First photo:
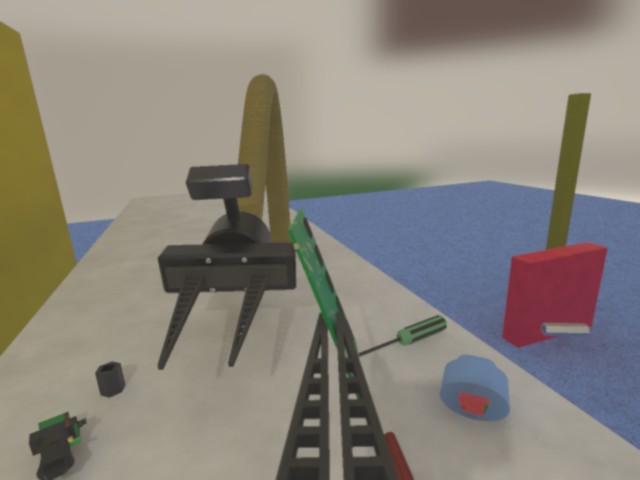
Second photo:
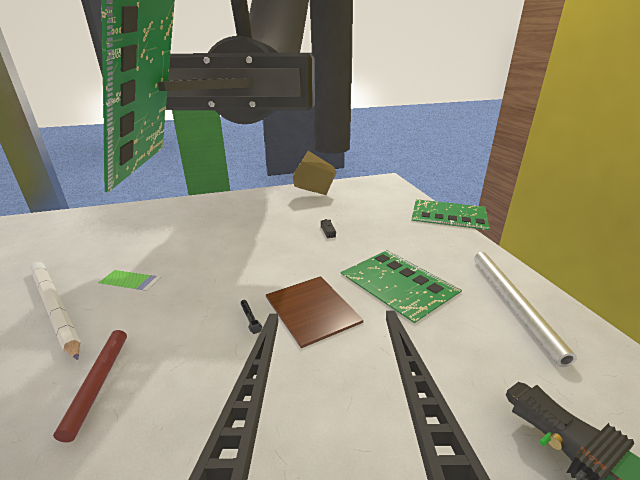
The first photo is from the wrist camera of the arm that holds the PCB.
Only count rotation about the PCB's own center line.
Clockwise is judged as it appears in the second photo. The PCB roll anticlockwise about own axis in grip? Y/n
no
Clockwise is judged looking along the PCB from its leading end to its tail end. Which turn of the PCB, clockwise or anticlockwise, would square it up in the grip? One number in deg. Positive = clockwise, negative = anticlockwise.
-19
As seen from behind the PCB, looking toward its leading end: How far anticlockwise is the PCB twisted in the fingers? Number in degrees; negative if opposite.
+19
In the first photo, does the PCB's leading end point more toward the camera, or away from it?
away
